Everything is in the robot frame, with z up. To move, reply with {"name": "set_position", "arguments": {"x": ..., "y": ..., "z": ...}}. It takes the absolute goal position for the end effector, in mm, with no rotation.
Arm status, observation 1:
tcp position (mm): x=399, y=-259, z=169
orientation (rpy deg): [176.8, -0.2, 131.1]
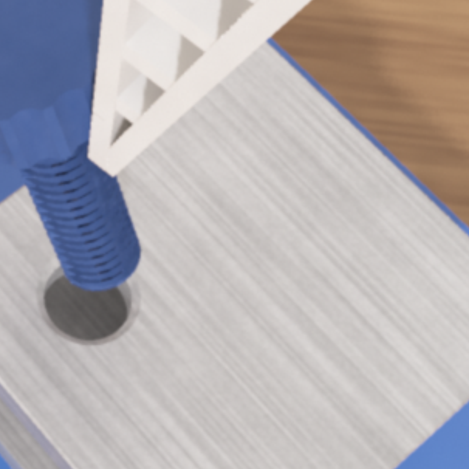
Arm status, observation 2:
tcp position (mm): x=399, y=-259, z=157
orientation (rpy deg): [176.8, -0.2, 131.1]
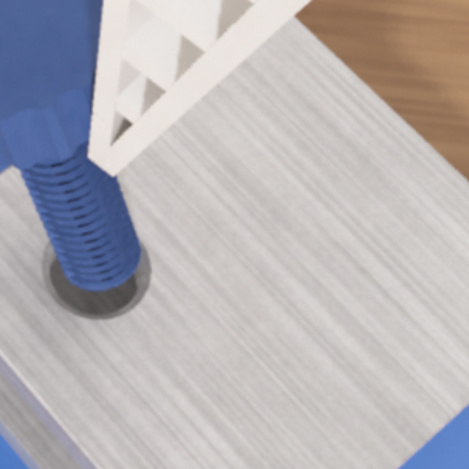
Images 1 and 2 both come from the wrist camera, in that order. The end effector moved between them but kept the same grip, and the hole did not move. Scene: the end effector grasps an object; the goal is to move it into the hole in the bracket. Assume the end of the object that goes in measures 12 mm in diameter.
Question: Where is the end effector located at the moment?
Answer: x=399, y=-259, z=157
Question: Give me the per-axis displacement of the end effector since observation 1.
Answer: x=0, y=0, z=-12
